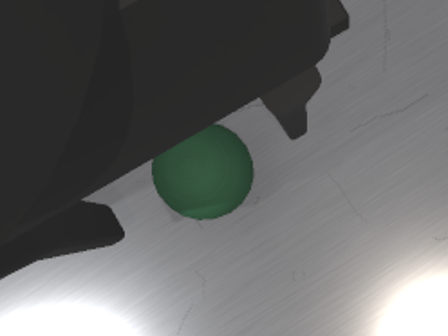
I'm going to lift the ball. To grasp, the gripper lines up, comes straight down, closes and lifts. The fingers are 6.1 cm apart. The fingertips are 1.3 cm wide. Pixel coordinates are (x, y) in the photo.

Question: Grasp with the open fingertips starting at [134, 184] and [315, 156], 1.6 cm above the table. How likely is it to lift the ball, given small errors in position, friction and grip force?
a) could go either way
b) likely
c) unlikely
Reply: b
